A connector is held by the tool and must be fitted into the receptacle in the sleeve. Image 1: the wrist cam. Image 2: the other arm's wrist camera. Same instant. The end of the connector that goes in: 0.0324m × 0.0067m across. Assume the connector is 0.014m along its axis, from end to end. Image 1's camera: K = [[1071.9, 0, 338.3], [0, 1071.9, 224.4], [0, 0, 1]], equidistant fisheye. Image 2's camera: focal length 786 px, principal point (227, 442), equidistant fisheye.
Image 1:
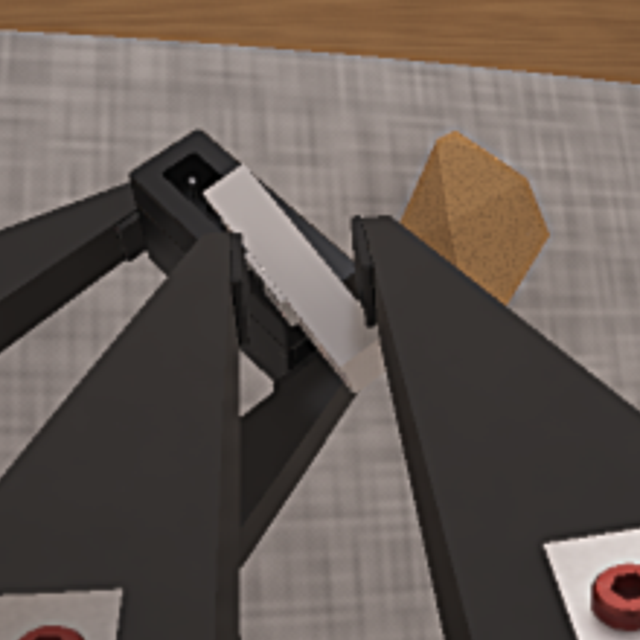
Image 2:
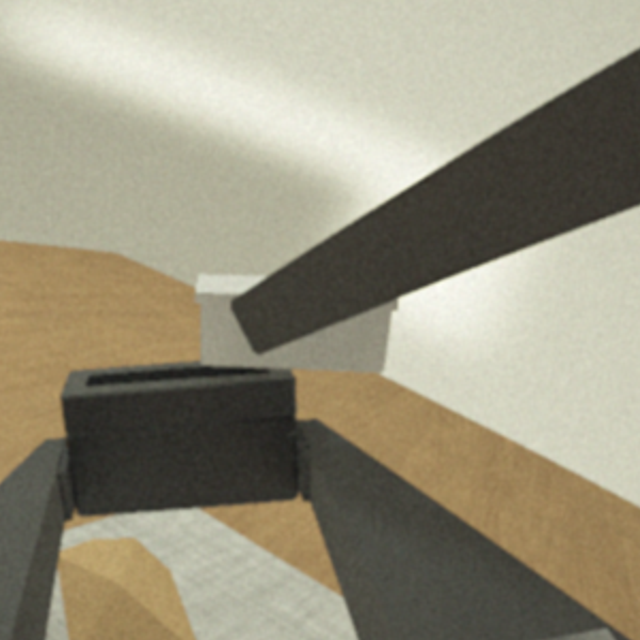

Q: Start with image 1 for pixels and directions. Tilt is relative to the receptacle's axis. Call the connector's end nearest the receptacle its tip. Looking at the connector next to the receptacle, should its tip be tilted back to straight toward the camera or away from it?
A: Its tip should be tilted back toward the camera.
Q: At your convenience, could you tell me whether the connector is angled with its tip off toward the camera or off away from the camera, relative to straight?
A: Away
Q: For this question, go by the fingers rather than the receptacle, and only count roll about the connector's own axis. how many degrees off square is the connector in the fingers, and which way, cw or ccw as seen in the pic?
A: 30° ccw
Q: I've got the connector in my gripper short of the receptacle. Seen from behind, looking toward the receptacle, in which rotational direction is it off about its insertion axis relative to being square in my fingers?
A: Counter-clockwise
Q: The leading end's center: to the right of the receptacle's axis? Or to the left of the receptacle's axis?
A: right
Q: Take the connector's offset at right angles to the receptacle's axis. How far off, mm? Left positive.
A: -9.5 mm
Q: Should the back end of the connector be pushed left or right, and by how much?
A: Right, 10°
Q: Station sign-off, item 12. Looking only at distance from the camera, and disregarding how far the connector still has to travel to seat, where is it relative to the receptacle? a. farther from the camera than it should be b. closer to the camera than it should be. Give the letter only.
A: b
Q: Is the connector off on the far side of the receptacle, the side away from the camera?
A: No
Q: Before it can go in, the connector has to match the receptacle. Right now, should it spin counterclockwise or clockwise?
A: counterclockwise
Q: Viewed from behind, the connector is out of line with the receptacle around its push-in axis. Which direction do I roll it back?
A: Counterclockwise
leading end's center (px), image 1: (308, 300)
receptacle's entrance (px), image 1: (238, 218)
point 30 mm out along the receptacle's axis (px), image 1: (221, 83)
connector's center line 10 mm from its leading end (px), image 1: (295, 273)
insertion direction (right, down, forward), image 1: [0.01, 0.62, 0.78]
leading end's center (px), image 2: (292, 360)
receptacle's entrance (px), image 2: (177, 373)
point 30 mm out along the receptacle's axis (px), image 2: (165, 208)
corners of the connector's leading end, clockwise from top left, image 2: (203, 347), (380, 354), (384, 374), (200, 366)
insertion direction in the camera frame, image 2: [0.05, 0.92, 0.38]
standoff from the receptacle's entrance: 2.0 mm
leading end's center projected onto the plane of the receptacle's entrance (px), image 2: (293, 371)
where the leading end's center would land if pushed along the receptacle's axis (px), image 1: (309, 308)
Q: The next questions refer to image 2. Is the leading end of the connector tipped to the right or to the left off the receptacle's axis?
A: left
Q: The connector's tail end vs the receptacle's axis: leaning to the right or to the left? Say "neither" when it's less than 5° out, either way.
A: neither
